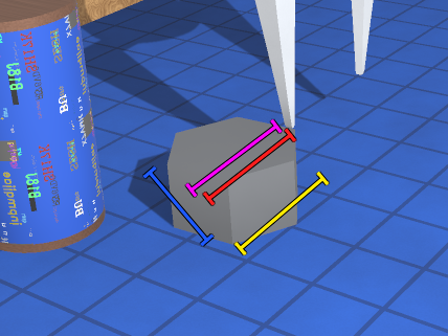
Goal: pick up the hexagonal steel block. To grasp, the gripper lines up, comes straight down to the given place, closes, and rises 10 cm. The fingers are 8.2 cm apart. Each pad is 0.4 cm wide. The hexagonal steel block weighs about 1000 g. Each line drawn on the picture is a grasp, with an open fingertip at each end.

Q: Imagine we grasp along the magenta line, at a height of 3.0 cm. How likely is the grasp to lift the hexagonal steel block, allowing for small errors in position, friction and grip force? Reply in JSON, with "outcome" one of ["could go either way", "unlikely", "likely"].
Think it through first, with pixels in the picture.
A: Open fingertips: [191, 190] and [276, 126]
Way in: clear.
The fingers overlap it by 0.7 cm from their tips.
Width at the pads: 6.3 cm
Once gripped, the pads press on it head-on.
Weight: about 1000 g
Center of mass: [235, 177], 0.1 cm horizontally from the middle of where it's gripped
The pads can hold that.
Answer: {"outcome": "likely"}
